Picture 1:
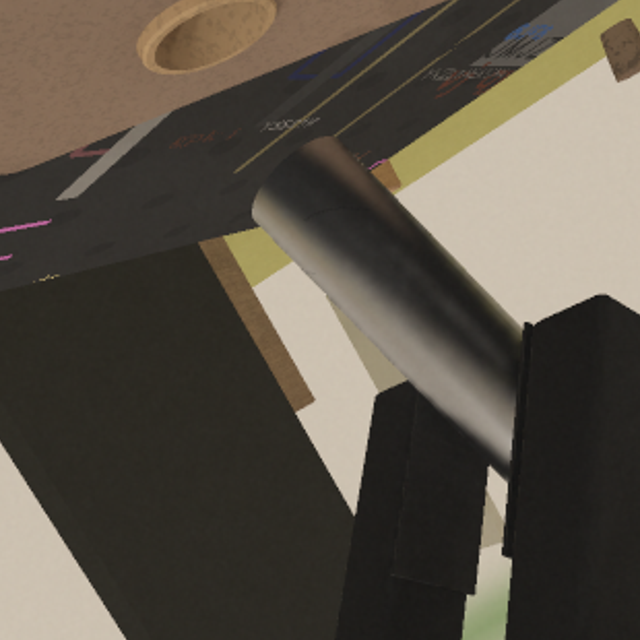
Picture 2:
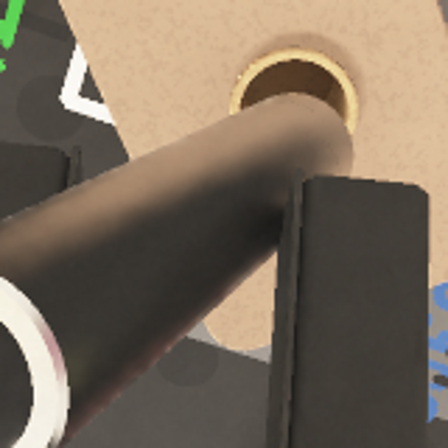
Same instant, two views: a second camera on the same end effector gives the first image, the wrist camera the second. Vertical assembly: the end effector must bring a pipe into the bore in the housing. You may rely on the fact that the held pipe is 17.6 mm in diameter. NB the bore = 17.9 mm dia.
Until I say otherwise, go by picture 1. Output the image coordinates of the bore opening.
[212, 37]

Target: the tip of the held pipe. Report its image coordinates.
[298, 182]

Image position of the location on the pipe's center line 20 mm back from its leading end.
[390, 277]

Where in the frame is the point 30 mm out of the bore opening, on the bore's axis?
[314, 224]

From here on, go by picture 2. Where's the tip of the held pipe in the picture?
[293, 154]

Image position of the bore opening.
[293, 113]

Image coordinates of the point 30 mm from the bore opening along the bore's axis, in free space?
[304, 169]

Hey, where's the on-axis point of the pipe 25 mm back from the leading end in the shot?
[241, 188]

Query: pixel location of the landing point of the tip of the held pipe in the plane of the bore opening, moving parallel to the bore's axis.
[286, 111]

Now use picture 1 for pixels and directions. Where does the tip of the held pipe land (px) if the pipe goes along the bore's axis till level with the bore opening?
[217, 32]

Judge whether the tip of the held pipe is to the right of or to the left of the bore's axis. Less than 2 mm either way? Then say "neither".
neither

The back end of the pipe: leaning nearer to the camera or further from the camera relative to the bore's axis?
nearer

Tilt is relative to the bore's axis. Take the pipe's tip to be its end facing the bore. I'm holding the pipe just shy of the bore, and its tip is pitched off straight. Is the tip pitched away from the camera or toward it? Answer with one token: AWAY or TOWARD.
AWAY

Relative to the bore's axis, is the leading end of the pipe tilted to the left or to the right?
left

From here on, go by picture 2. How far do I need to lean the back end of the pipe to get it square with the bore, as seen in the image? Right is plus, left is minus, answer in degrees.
16°

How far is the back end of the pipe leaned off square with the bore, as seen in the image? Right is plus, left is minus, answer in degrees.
-16°
